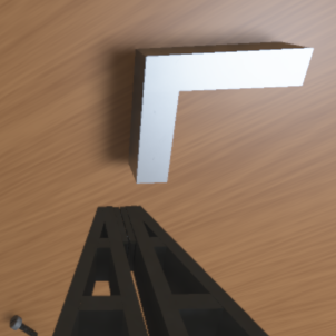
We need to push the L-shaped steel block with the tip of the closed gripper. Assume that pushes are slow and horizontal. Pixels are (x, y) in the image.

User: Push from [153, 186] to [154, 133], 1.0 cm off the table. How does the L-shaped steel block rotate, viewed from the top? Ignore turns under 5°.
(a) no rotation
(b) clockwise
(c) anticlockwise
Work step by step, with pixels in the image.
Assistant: In the image, it goes mostly up.
The center of mass is at [186, 94].
The push's line passes left of the center of mass.
Pushing up, left of the center of mass, turns it clockwise.
Answer: b
